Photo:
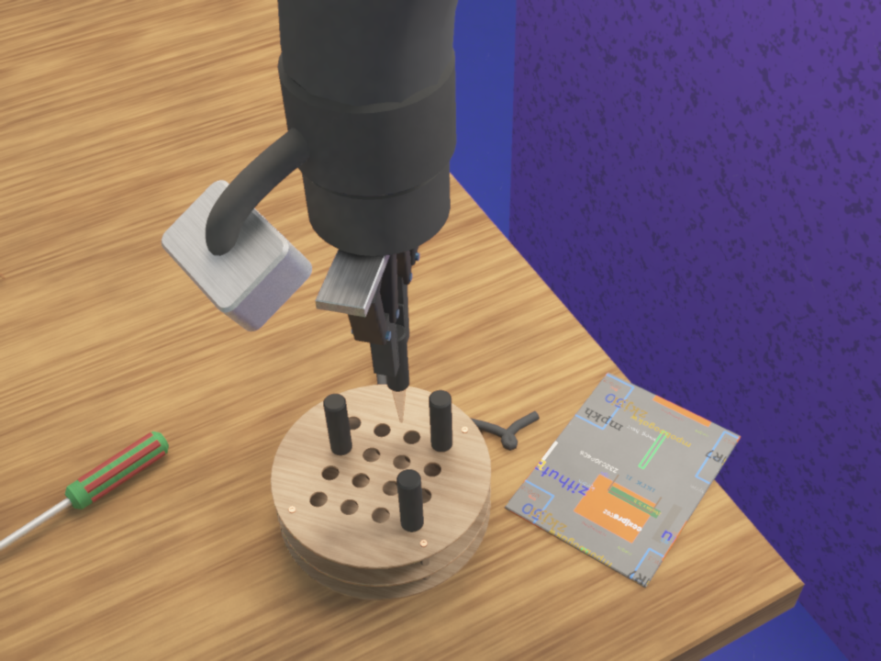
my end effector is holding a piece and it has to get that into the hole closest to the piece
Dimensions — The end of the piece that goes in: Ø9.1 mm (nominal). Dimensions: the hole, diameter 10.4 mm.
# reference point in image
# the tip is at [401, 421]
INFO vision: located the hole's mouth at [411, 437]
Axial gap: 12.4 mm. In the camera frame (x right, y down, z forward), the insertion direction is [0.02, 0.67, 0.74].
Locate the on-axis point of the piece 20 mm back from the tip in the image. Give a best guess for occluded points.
[399, 400]
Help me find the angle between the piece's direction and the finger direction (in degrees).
0
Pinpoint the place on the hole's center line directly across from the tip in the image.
[410, 424]
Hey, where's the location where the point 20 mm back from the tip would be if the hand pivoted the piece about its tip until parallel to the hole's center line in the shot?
[399, 400]
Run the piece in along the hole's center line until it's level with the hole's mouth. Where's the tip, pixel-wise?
[402, 434]
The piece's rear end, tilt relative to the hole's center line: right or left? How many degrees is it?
0 degrees
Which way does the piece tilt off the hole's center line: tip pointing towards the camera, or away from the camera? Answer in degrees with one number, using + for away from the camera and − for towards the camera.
0
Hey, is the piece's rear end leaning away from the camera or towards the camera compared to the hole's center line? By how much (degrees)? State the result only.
0 degrees
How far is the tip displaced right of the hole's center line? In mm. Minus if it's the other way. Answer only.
-5.3
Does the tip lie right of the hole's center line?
no
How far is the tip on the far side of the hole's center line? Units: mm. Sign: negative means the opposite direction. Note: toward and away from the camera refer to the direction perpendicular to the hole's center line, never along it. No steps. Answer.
2.3
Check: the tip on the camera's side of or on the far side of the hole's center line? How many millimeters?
2.3 mm to the far side
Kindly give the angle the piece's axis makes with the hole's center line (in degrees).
0
